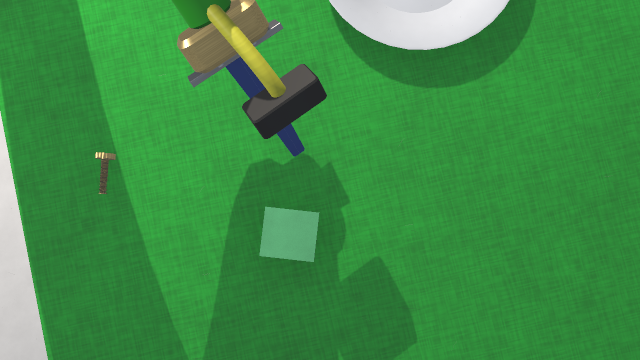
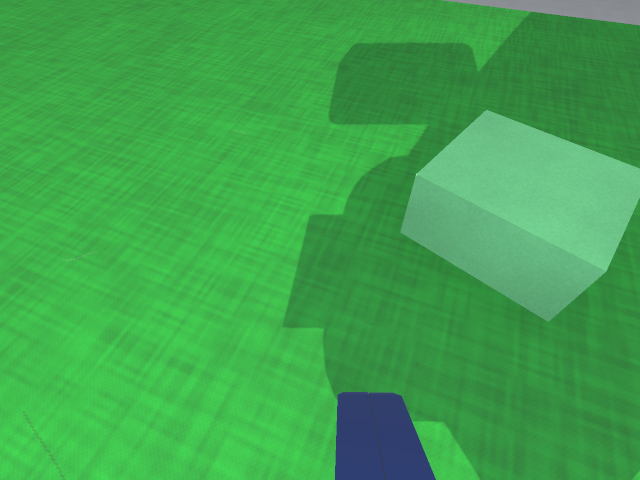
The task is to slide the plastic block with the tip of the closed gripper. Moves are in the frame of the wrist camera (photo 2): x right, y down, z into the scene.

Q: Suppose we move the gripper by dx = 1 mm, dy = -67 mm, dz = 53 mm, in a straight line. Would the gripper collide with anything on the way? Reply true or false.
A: false

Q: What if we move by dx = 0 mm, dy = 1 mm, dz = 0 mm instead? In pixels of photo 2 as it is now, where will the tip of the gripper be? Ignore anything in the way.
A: (368, 405)
